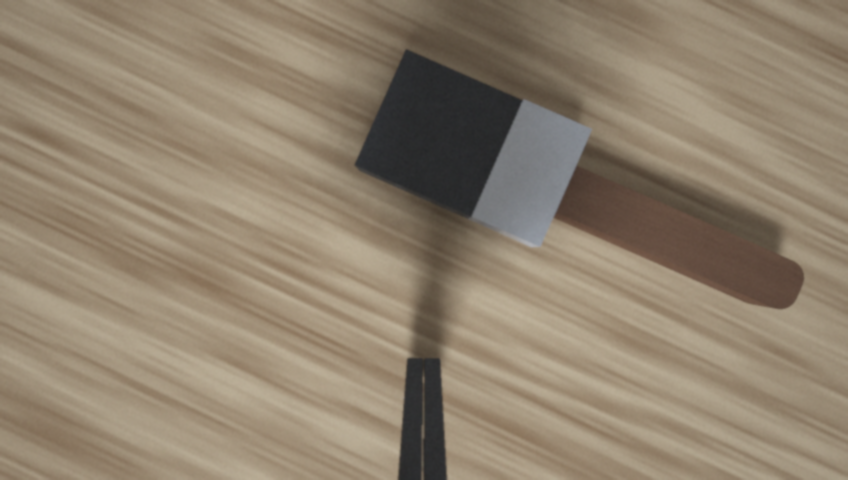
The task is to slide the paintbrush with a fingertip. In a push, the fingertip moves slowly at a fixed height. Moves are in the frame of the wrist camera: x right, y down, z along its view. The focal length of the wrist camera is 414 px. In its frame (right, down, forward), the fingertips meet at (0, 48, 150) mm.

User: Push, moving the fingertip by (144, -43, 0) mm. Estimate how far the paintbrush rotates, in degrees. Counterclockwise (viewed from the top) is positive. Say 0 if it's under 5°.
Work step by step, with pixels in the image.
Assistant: The push goes from (423, 373) to (822, 254).
In the image, it goes mostly right.
The center of mass is at (547, 184).
The push's line passes below the center of mass.
Pushing right, below the center of mass, turns it counterclockwise.
Answer: 13

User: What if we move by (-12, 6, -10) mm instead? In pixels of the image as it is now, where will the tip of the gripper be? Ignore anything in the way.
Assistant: (389, 400)

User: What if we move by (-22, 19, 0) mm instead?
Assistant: (363, 424)

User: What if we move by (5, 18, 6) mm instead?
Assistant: (436, 415)
